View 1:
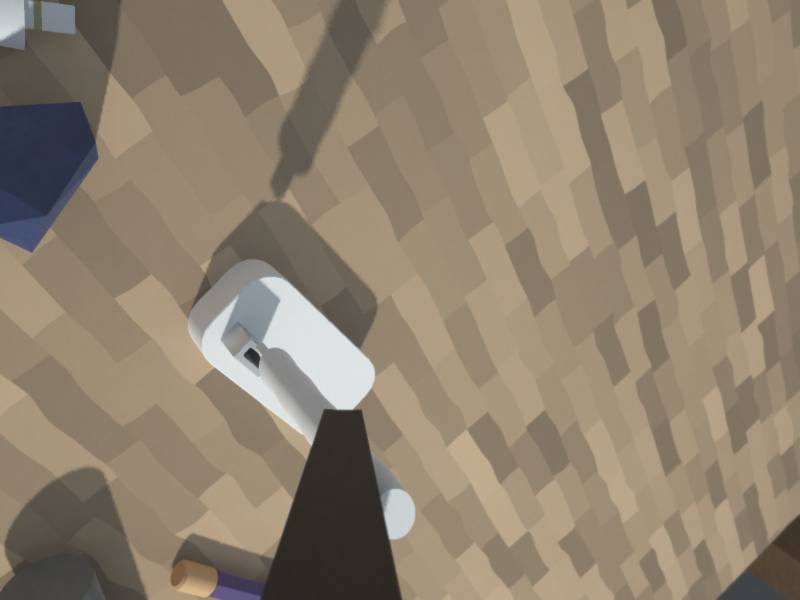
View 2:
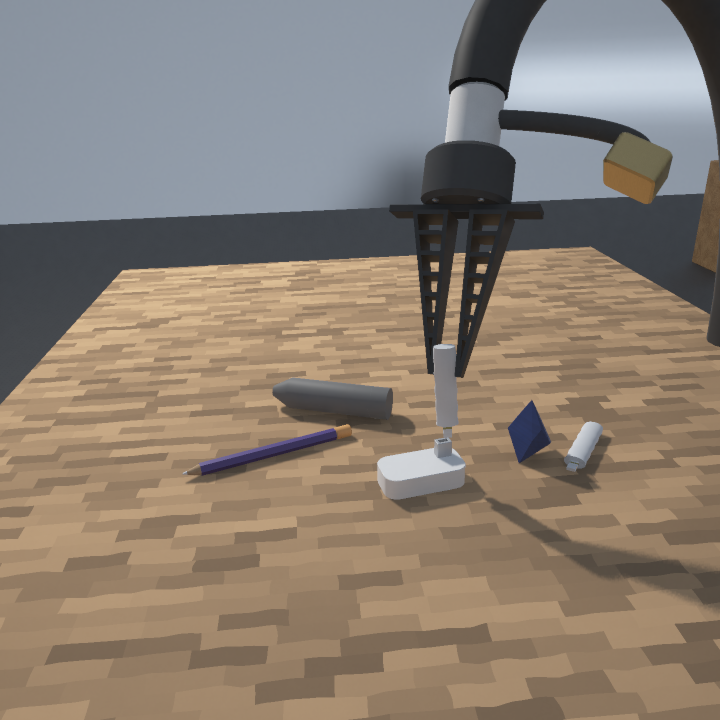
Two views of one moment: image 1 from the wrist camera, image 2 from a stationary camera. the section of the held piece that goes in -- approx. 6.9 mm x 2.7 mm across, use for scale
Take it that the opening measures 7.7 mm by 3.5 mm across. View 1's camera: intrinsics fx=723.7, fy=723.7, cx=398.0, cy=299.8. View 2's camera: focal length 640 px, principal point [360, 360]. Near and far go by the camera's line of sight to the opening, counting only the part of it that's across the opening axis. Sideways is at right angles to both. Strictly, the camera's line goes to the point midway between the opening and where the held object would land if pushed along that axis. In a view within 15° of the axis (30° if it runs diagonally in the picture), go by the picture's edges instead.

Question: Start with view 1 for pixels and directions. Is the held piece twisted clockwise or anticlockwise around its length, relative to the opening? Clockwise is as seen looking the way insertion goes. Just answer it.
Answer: Clockwise

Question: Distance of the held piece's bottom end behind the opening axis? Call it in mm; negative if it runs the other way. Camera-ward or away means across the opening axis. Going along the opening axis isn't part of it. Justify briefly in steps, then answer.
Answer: View 1: tip at [263, 352], opening at [255, 358]
View 2: tip at [447, 436], opening at [443, 440]
Let g be the gap along the axis, d the offset away from view 1's camera, and s the offset to the right in view 1
s ≈ 2.9 mm
In view 1 it looks 0.1 mm out along the axis: 0.54 g + 0.84 d - 0.01 s = 0.1
In view 2 it looks 3.0 mm out along the axis: 0.86 g - 0.13 d - 0.5 s = 3.0
Solving: g = 4.7 mm, d = -2.9 mm
Answer: -2.9

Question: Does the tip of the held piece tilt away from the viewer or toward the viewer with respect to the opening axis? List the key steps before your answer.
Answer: If it were straight, the held piece would be seen about 33° from end-on
It's seen about 36° from end-on
Its back end leans 36 - 33 = 3° away from the viewer, so its tip points toward the viewer
Answer: Toward

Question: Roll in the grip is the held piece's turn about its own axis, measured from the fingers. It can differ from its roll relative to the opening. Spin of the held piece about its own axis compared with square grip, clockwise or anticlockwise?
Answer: Anticlockwise
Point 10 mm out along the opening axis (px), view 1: [266, 372]
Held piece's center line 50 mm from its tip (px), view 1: [339, 445]
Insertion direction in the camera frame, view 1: [-0.50, -0.35, 0.79]
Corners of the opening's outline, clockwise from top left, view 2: [437, 440], [446, 438], [448, 440], [439, 442]
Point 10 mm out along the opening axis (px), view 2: [443, 429]
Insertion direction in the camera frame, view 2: [0.03, 0.91, 0.40]
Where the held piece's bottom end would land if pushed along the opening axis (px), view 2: [447, 442]
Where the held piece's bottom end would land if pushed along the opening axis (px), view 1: [257, 346]

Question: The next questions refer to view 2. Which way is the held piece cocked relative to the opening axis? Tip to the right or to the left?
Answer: Right

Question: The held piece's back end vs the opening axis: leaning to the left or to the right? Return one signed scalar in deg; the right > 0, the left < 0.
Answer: -4
